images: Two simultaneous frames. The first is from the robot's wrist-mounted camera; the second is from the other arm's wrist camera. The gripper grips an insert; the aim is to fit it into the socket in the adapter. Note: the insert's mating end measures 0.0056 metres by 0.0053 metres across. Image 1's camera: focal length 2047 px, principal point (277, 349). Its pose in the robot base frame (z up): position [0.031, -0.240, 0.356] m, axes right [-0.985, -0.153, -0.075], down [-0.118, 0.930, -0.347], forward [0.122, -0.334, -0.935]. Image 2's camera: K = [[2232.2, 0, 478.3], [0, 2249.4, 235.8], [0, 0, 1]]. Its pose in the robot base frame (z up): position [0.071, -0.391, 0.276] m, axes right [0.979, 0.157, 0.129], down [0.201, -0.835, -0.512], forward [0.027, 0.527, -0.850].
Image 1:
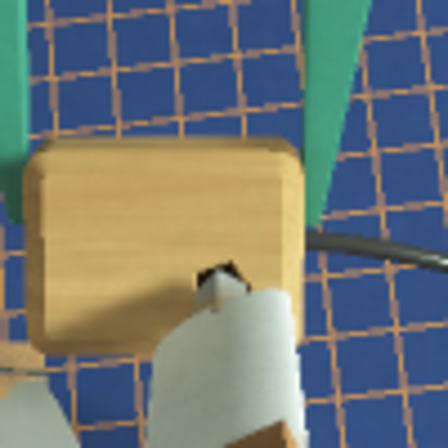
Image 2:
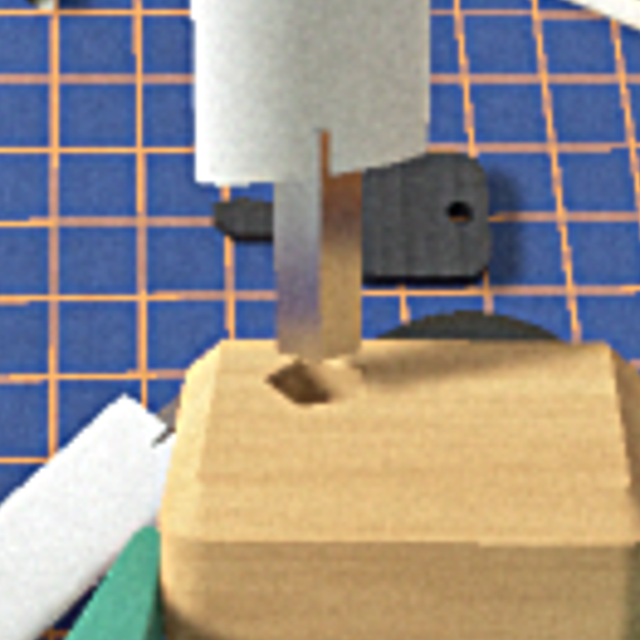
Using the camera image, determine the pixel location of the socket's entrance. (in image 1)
(220, 291)
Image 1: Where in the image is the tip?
(221, 294)
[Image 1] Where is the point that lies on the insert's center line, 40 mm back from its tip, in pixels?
(221, 412)
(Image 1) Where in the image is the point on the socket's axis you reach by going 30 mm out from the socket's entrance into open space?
(220, 350)
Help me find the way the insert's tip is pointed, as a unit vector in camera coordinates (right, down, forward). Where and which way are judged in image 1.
[-0.03, -0.30, 0.95]
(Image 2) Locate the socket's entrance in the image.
(318, 380)
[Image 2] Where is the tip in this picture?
(317, 346)
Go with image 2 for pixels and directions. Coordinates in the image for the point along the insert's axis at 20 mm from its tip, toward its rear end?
(315, 53)
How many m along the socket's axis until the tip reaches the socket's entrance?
0.0026 m
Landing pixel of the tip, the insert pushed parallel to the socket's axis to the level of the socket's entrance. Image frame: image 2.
(317, 381)
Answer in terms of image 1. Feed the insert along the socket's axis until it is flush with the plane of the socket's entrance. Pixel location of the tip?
(221, 289)
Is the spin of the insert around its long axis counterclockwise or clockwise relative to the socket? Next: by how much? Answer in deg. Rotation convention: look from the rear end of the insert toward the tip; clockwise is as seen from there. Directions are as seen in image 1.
Counterclockwise, 26.1°
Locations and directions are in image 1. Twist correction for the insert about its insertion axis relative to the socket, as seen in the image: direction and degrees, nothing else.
clockwise 26.1°
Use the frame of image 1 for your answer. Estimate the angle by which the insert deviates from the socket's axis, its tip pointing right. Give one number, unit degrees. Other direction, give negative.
-0.1
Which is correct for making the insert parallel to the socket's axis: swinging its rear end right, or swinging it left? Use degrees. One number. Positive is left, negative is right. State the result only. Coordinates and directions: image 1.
0.1
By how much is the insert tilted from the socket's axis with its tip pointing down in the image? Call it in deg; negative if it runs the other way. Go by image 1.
-4.5
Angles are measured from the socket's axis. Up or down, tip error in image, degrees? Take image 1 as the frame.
Up 4.5°
